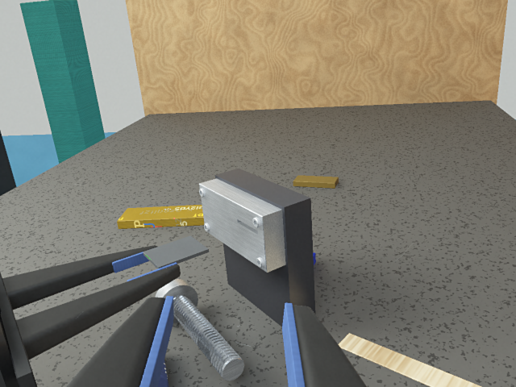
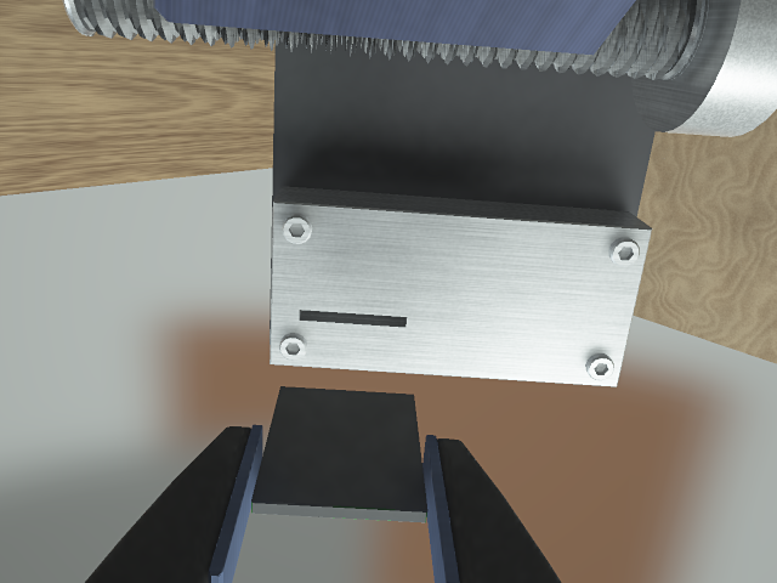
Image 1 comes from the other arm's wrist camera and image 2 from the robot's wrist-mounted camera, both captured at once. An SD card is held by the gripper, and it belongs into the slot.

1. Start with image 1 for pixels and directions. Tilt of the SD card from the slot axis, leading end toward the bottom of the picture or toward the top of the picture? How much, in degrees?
0°

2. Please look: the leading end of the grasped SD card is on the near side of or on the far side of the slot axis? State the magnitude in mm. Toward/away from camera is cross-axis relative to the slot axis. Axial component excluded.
0.1 mm to the far side

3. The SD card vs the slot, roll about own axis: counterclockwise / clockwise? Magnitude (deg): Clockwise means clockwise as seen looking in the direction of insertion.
0°
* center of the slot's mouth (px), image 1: (247, 226)
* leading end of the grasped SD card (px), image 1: (199, 243)
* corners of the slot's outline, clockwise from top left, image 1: (237, 219), (257, 230), (258, 234), (237, 222)
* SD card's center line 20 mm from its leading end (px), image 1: (169, 254)
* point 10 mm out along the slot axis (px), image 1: (234, 231)
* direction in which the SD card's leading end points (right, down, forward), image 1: [0.83, -0.27, 0.48]
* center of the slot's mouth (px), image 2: (353, 318)
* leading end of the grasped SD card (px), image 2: (347, 394)
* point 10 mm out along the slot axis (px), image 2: (351, 337)
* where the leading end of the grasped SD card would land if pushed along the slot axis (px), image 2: (353, 318)
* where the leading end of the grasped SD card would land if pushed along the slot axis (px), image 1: (247, 226)
